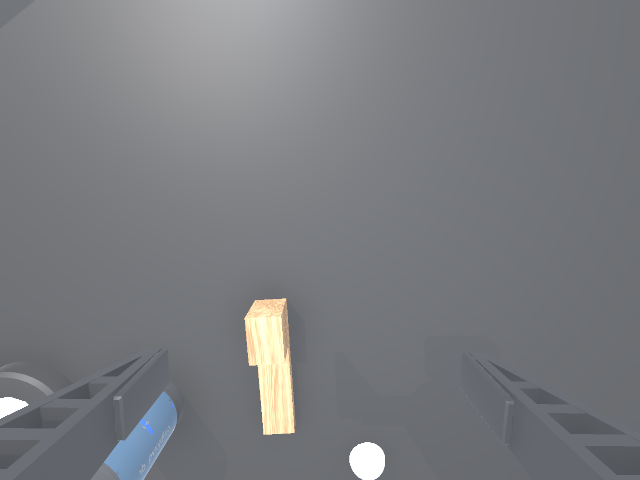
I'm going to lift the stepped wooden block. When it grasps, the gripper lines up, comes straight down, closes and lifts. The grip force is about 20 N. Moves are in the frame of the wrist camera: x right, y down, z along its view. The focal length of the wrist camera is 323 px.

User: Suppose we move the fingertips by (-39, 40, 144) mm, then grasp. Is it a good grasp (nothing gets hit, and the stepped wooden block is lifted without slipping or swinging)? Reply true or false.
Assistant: true

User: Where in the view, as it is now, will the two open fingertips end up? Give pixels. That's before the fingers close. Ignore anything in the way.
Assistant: (207, 345) and (326, 346)

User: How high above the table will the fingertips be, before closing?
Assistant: 31 mm

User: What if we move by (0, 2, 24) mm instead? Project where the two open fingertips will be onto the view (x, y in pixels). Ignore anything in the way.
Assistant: (199, 346) and (432, 349)

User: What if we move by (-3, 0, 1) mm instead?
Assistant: (163, 364) and (450, 367)

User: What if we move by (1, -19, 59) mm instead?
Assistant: (227, 280) and (410, 283)

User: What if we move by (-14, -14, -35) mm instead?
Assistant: (15, 362) and (465, 367)
